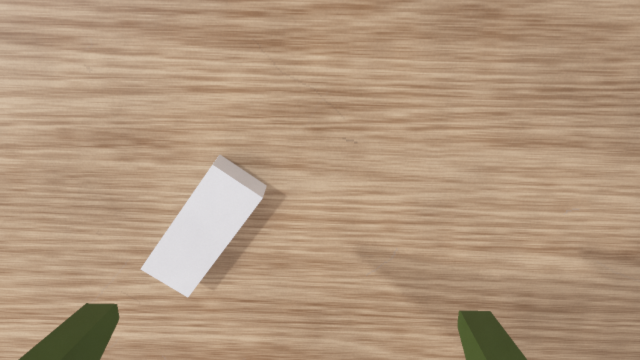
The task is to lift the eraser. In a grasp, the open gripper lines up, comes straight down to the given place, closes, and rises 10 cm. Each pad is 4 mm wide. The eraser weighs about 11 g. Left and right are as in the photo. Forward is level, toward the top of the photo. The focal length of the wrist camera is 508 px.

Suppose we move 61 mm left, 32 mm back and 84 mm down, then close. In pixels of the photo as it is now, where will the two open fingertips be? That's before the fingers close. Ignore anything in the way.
[61, 247] and [247, 250]

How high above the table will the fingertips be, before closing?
6 mm

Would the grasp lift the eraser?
Yes

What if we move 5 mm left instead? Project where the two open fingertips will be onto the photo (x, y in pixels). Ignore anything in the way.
[98, 310] and [436, 316]

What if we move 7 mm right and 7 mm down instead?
[160, 292] and [481, 298]

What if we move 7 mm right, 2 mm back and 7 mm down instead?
[162, 301] and [482, 307]

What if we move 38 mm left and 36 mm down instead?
[37, 232] and [295, 236]

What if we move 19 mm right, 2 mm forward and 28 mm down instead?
[226, 243] and [505, 248]
